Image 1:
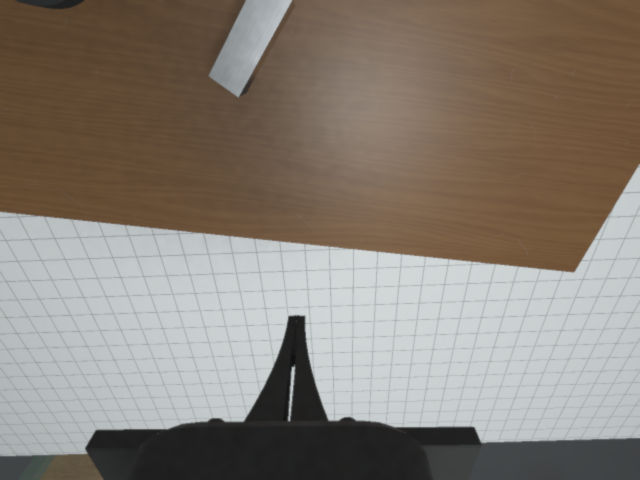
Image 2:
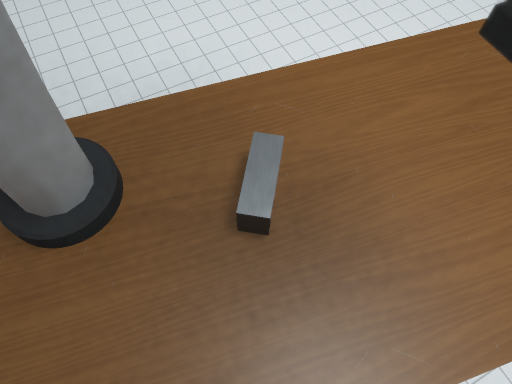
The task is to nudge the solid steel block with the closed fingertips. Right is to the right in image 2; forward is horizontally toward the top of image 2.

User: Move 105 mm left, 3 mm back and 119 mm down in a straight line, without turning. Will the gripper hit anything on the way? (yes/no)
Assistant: no
